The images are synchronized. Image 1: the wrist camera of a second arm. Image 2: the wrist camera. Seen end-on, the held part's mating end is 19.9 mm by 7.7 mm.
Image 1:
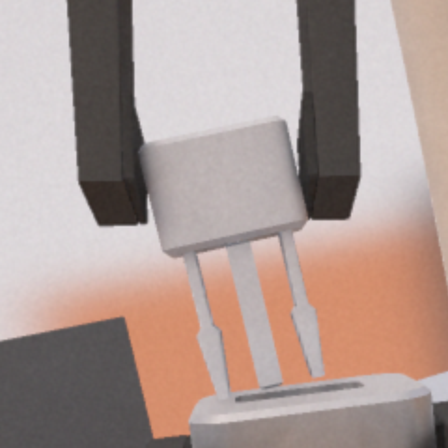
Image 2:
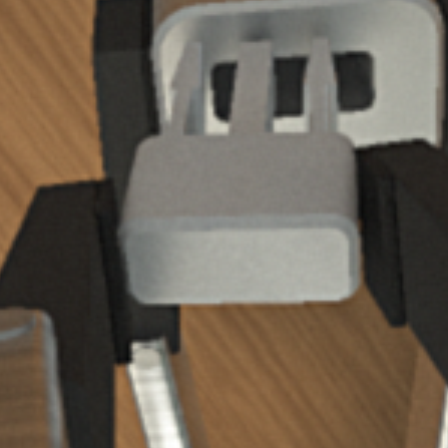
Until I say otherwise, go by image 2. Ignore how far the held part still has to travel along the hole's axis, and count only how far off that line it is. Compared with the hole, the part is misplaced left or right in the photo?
Left

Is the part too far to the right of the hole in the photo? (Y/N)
N

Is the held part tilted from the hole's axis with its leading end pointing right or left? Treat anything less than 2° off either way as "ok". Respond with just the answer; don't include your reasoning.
right

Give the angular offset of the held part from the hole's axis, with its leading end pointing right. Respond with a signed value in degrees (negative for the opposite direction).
6.2

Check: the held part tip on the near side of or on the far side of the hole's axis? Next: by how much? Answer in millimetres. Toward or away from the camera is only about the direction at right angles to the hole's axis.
4.3 mm to the near side
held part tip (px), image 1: (271, 385)
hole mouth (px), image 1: (299, 391)
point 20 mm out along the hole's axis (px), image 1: (284, 269)
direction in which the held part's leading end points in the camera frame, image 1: [0.22, 0.96, 0.15]
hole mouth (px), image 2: (293, 87)
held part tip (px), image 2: (258, 66)
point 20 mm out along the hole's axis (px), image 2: (307, 170)
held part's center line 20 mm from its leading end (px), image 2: (249, 150)
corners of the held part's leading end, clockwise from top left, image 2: (185, 42), (328, 37), (330, 91), (190, 95)
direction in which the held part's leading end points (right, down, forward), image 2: [0.05, -0.53, 0.85]
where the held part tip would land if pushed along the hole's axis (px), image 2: (257, 62)
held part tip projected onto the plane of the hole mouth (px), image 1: (272, 392)
